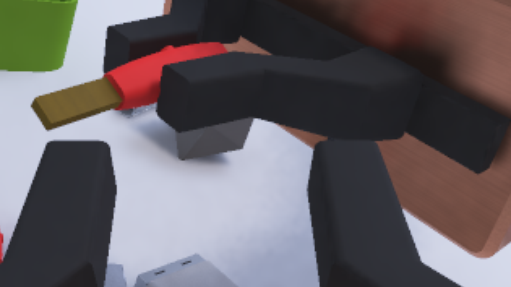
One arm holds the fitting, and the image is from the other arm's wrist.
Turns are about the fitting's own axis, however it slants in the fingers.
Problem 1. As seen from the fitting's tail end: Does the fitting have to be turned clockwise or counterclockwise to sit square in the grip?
Clockwise
